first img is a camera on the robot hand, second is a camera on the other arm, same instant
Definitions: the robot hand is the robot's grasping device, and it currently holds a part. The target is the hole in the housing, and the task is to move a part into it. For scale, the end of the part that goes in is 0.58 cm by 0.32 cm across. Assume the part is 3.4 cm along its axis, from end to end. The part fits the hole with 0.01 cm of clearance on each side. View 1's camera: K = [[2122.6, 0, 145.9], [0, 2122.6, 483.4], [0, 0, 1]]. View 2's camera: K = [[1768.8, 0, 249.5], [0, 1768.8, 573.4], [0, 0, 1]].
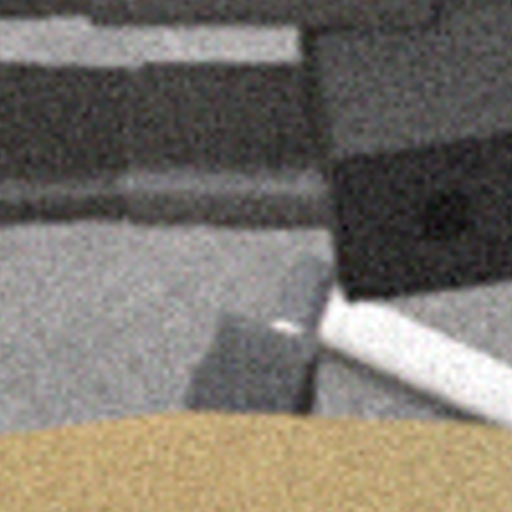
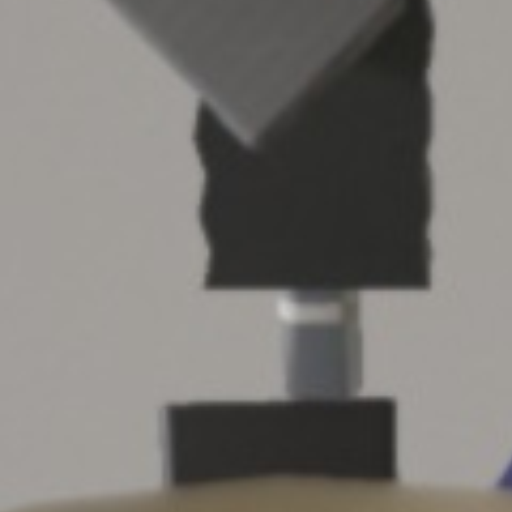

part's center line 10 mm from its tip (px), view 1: (266, 392)
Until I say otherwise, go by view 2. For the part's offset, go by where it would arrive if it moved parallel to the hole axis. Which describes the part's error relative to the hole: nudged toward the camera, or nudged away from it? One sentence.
It's nudged toward the camera.
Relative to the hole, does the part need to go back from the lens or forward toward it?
Back from the lens, 9.2 mm.
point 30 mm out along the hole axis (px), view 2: (268, 4)
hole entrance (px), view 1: (444, 220)
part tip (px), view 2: (322, 390)
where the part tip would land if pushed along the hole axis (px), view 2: (322, 401)
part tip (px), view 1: (314, 277)
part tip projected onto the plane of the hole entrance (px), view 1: (313, 268)
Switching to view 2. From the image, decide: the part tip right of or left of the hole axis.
right
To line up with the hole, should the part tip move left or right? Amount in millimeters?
left, 3.4 mm
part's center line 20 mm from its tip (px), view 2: (315, 121)
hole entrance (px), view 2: (277, 400)
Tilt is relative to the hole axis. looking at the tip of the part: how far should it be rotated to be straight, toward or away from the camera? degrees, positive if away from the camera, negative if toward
-27.1°
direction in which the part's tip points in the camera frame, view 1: [0.37, -0.82, 0.43]
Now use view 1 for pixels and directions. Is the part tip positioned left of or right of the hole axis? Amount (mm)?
left, 9.5 mm
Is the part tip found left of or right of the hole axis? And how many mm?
left, 9.5 mm
